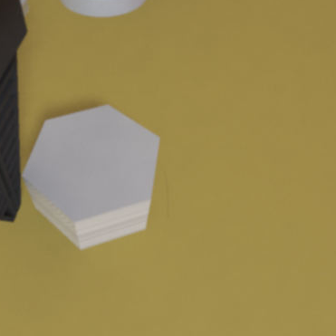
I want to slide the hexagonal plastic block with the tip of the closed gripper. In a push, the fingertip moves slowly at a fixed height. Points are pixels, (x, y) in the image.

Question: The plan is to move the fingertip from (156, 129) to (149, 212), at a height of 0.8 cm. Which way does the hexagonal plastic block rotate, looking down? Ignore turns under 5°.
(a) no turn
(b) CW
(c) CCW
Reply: b
